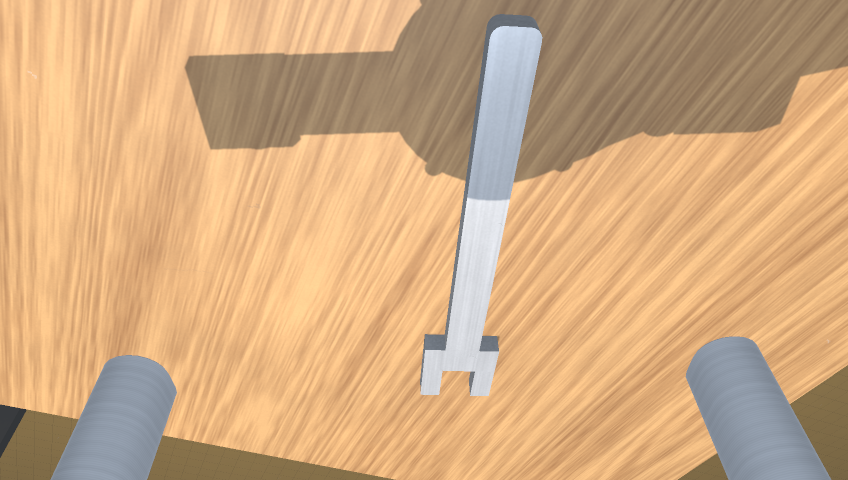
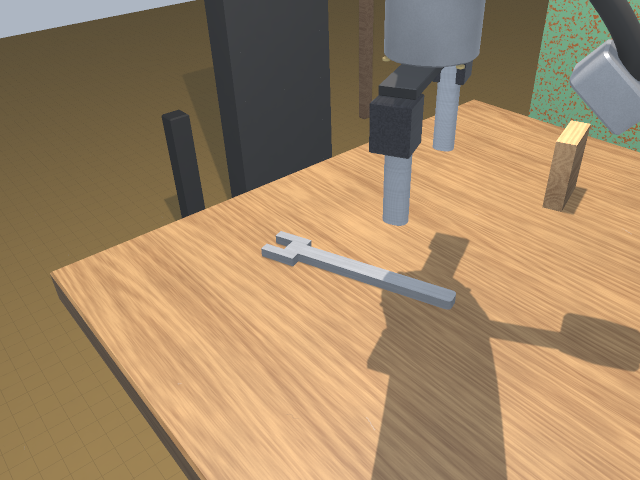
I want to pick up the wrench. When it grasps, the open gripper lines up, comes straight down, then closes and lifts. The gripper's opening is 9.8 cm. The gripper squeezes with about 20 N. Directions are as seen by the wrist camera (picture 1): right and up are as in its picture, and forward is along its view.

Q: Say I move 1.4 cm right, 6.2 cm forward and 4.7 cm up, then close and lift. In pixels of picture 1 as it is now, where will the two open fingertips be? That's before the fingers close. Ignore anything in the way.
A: (310, 169) and (643, 159)

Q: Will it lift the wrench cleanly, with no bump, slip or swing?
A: Yes

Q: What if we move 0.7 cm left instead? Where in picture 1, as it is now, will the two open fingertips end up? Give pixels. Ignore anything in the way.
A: (133, 378) and (649, 362)

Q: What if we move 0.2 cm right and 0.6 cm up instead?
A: (181, 347) and (697, 331)

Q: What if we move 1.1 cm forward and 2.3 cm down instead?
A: (194, 477) and (666, 463)
